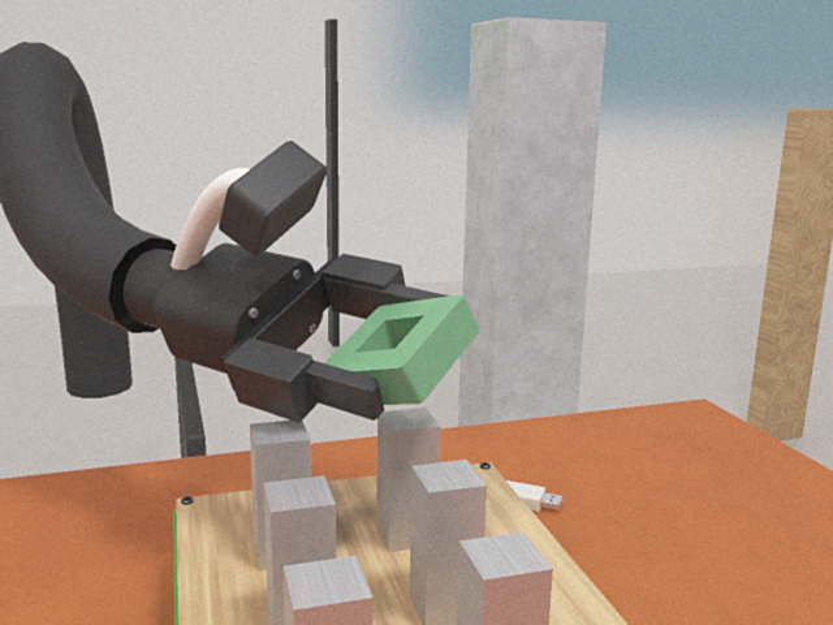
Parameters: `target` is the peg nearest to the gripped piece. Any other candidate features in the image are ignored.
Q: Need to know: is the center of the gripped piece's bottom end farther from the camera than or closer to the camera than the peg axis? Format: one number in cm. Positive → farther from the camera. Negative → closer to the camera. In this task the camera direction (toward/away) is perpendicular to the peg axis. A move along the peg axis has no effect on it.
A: 0.08
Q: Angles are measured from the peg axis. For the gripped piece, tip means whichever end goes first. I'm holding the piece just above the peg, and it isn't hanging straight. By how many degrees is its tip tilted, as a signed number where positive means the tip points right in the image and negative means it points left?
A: 27.1°
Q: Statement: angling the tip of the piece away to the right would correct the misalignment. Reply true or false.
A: false
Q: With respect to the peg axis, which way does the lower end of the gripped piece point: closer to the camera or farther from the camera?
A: farther
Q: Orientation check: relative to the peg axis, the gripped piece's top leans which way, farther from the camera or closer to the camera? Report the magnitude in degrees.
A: 9.0° closer
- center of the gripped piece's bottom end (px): (408, 367)
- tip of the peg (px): (408, 419)
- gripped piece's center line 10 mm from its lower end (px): (398, 350)
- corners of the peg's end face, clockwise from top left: (377, 412), (425, 407), (440, 426), (389, 431)
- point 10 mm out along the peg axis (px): (408, 399)
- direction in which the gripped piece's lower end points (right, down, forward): [0.43, 0.82, 0.37]
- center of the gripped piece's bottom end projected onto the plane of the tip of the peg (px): (407, 418)
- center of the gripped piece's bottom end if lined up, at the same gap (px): (409, 368)
